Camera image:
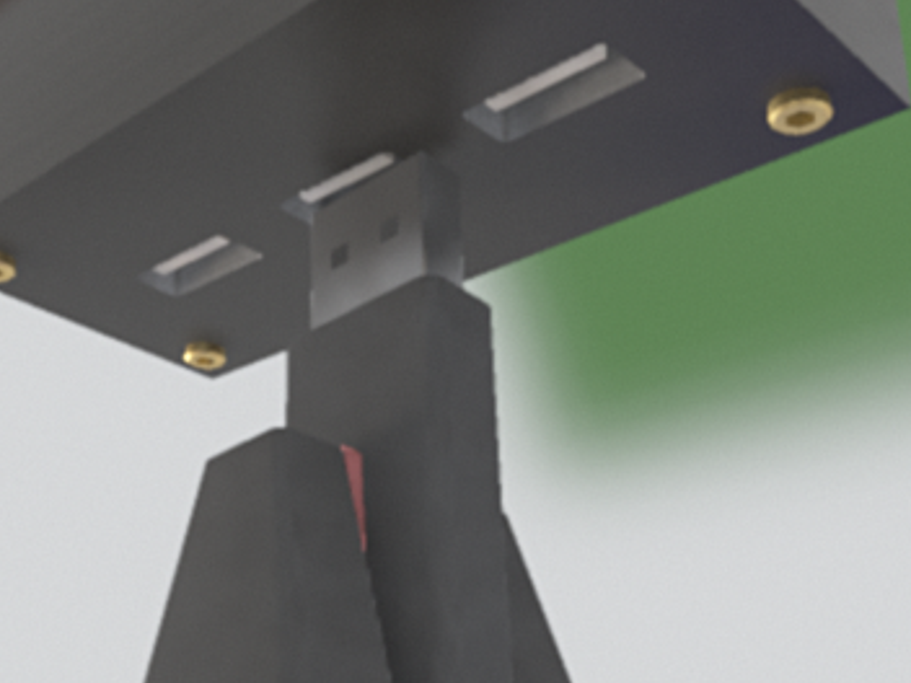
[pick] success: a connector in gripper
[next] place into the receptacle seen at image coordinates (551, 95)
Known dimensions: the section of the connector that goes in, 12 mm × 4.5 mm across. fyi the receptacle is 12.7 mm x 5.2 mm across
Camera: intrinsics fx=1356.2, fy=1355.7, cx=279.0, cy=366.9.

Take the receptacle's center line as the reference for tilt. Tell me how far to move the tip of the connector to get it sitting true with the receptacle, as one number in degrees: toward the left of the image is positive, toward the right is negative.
-3°
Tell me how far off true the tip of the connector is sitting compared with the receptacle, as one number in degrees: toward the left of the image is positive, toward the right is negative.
3°
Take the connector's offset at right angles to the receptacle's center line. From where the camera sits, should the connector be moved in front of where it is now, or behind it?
in front
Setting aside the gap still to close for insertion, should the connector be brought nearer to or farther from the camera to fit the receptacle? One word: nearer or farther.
nearer
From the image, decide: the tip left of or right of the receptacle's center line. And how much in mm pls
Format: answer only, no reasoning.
left, 12 mm
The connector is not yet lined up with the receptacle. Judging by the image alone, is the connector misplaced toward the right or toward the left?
Toward the left
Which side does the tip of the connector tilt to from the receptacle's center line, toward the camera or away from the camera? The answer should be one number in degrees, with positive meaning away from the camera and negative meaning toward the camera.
+4
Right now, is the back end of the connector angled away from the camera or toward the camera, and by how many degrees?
Toward the camera, 4 degrees
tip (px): (383, 193)
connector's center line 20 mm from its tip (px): (387, 420)
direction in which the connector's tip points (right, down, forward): [0.02, -0.88, 0.48]
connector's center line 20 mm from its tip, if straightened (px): (374, 429)
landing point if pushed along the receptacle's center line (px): (384, 174)
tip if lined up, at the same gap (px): (551, 116)
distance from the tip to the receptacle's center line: 16 mm
